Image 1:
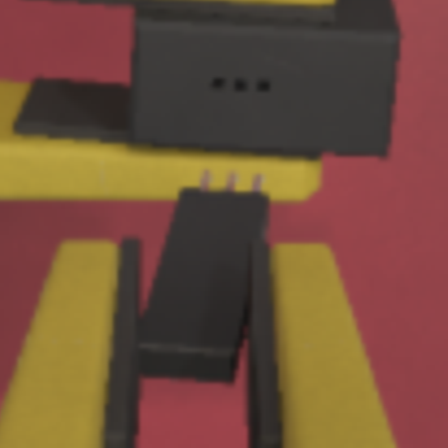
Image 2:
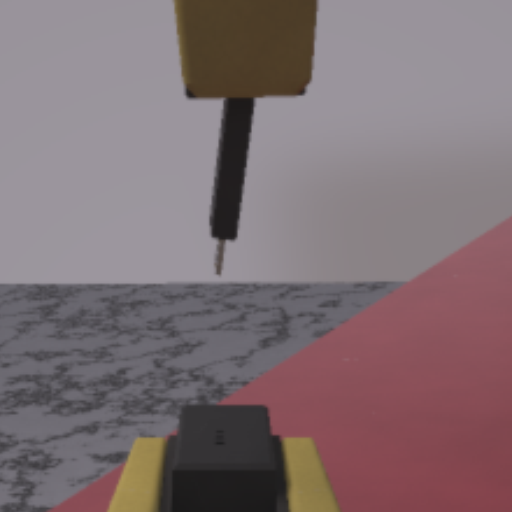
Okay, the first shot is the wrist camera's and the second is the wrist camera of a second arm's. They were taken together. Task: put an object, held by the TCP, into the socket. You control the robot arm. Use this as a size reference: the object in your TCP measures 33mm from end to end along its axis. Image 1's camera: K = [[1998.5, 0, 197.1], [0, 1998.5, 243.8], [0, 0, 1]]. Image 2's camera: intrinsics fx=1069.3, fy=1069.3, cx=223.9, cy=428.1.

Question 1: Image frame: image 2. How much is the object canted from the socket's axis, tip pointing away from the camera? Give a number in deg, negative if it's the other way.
8

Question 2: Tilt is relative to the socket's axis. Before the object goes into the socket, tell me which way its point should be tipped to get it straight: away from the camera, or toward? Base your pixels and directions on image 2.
Toward
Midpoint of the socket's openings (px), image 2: (220, 437)
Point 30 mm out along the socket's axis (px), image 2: (219, 240)
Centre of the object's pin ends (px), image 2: (217, 268)

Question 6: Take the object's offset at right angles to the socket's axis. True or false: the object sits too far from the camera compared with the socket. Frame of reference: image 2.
False

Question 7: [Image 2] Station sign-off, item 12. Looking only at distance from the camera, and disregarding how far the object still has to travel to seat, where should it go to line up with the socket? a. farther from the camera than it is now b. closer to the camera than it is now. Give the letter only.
a
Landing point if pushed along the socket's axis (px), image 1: (230, 82)
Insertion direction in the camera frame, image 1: [0.00, -0.43, 0.90]
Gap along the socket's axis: 26.1 mm
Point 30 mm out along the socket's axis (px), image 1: (245, 195)
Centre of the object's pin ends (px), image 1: (232, 175)

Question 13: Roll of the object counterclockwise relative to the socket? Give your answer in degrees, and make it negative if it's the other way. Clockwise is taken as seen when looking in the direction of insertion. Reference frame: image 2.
3
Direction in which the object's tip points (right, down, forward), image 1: [0.14, -0.52, 0.84]
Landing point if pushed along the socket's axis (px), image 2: (217, 439)
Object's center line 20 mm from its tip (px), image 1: (204, 285)
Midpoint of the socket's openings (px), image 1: (240, 85)
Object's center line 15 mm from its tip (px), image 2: (230, 164)
